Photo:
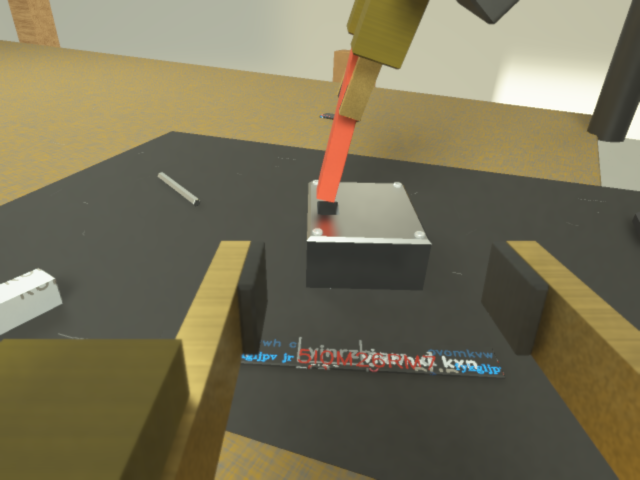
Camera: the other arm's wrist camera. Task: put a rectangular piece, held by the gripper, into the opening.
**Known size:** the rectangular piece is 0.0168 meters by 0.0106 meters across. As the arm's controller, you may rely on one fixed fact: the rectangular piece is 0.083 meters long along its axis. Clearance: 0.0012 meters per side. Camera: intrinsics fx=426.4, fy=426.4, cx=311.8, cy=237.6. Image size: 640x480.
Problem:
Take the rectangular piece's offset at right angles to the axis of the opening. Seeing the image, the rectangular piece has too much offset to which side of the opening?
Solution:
The left
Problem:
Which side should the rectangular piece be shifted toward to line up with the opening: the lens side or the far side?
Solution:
the lens side
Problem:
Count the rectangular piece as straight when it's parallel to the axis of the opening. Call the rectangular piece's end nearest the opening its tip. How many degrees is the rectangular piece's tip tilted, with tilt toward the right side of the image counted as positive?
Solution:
-11°
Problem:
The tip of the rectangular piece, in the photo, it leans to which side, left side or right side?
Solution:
left
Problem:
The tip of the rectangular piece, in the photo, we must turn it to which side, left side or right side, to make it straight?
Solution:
right
